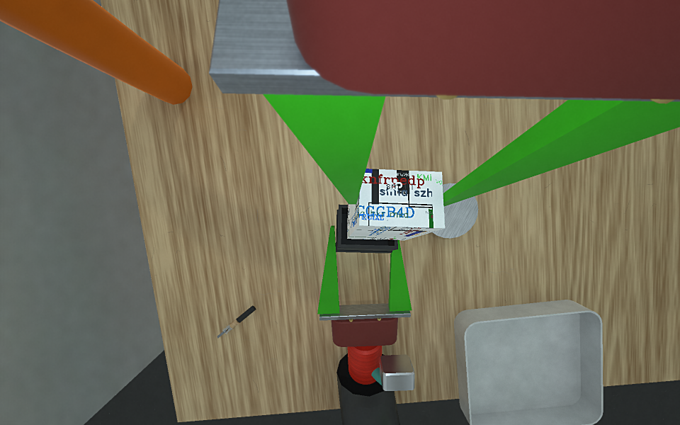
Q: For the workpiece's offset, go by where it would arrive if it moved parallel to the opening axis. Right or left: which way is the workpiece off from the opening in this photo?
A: It's off to the right.

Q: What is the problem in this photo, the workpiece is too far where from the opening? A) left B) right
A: B

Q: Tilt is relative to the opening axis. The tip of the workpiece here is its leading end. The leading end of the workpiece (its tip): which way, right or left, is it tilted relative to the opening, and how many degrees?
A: Left, 2°

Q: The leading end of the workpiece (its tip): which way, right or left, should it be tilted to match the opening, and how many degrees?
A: Right, 2°
